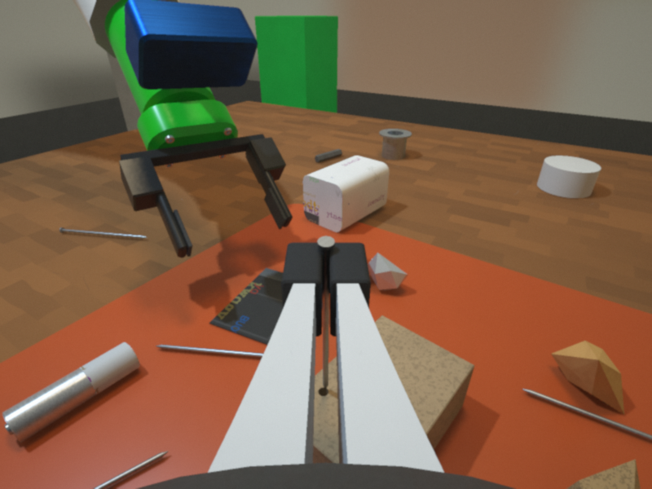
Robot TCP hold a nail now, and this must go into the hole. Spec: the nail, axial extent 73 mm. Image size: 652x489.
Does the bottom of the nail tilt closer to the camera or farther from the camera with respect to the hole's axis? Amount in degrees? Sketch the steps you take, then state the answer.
If it were straight, the nail would be seen about 38° from end-on
It's seen about 29° from end-on
Its rear end leans 38 - 29 = 9° closer to the camera, so its bottom points farther from the camera
Final answer: 9 degrees farther

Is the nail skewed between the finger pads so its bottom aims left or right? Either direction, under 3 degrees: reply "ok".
ok

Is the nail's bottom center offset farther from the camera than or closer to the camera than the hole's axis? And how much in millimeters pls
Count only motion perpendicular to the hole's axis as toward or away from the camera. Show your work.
Bottom at (325, 389), hole at (323, 391)
Gap along the axis ≈ 0.2 mm
Pushed straight in, it lands at (325, 389)
Its miss has a component of 2.4 px farther from the camera
Scale that way ≈ 2.22 px/mm
Offset = 2.4 / 2.22 = 1.1 mm
Final answer: 1.1 mm farther

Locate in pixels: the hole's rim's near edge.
(323, 396)

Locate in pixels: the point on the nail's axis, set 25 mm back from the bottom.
(325, 350)

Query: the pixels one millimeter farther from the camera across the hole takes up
2.2

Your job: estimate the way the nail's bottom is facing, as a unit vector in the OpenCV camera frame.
[0.00, 0.77, 0.64]

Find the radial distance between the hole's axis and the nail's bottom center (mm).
1.4
